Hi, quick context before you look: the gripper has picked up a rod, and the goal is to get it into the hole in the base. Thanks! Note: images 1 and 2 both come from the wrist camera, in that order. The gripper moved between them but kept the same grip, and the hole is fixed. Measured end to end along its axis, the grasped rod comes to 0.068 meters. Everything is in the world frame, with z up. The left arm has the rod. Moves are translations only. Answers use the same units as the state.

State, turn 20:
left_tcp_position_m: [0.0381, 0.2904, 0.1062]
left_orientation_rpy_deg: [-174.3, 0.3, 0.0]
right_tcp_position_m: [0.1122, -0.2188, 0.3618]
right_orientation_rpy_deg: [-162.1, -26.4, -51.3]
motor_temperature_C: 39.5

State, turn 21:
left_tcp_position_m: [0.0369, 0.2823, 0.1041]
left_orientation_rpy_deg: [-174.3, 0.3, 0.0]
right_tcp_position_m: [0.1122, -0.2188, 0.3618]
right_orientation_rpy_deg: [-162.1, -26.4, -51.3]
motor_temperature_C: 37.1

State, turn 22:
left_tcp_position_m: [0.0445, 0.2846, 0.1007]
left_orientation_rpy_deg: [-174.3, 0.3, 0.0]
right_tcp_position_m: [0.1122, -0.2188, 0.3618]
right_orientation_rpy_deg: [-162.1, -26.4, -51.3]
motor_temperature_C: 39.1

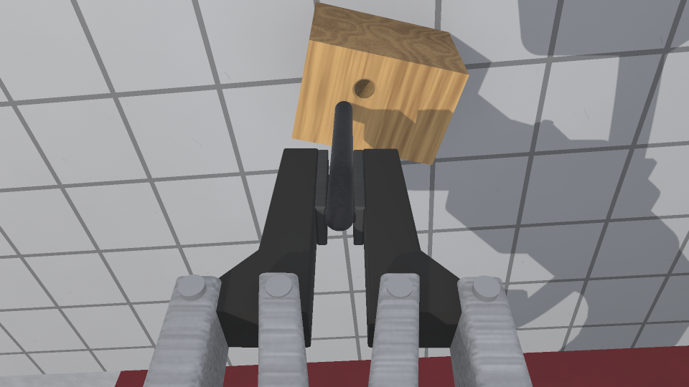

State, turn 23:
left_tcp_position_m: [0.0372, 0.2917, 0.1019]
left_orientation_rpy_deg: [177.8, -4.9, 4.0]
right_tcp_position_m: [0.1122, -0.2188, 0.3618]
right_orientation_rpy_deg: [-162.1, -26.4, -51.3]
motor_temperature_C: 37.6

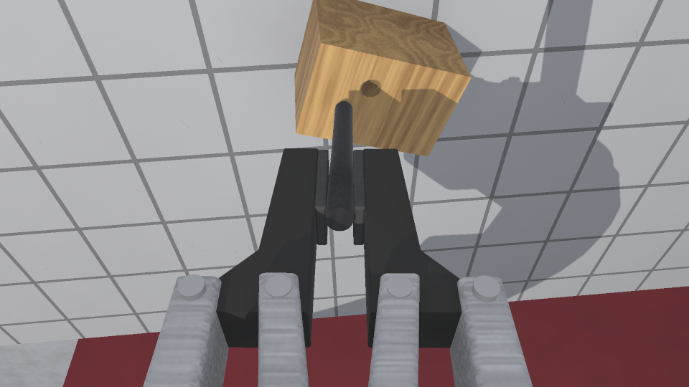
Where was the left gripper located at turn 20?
[0.0381, 0.2904, 0.1062]

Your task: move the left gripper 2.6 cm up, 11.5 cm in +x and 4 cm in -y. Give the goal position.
[0.1522, 0.2517, 0.1279]
